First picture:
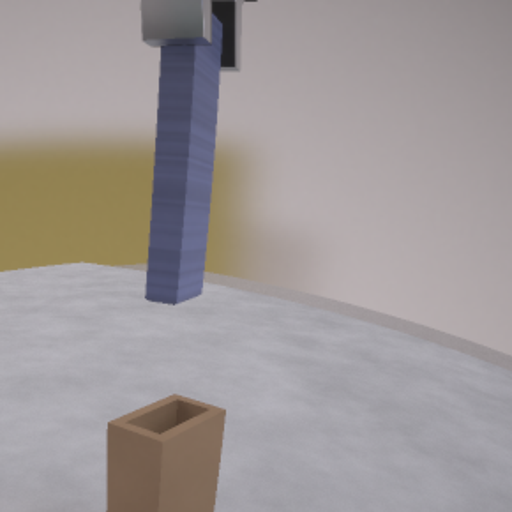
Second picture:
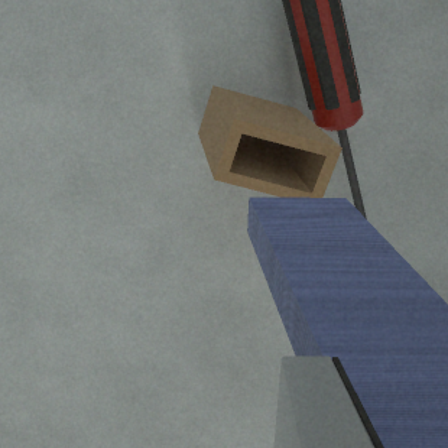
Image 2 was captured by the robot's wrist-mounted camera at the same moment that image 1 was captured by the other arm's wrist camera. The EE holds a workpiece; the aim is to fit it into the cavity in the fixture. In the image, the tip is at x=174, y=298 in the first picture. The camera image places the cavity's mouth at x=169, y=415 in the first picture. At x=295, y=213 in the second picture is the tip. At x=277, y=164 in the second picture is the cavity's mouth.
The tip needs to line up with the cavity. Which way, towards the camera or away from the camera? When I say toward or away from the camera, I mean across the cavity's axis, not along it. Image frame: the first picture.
Towards
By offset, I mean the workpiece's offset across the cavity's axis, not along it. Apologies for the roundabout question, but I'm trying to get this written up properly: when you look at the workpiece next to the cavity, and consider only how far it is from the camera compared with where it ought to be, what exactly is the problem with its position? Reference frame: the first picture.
It's too far from the camera
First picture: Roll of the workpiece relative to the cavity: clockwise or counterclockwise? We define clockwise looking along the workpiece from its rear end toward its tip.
Counterclockwise
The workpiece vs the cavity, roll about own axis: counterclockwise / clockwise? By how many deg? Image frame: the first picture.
Counterclockwise, 15 degrees
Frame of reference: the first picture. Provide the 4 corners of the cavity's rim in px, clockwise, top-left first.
x=125, y=422, x=177, y=399, x=210, y=409, x=159, y=434
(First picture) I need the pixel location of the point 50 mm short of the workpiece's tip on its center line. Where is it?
x=187, y=133
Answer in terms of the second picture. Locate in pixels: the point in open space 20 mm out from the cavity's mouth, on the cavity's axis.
x=293, y=185
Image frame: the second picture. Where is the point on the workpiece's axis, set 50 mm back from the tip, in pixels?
x=362, y=317
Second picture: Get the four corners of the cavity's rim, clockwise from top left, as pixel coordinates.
x=241, y=133, x=326, y=156, x=312, y=193, x=229, y=171
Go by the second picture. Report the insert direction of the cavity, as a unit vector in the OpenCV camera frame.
[0.00, -0.30, 0.95]
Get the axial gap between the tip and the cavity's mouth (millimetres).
36.7 mm
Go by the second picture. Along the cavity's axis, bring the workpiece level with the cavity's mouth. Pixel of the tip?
x=266, y=168
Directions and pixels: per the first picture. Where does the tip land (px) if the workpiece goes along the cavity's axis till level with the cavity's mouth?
x=169, y=410
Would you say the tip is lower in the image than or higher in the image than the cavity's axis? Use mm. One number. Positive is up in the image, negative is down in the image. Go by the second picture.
-1.4
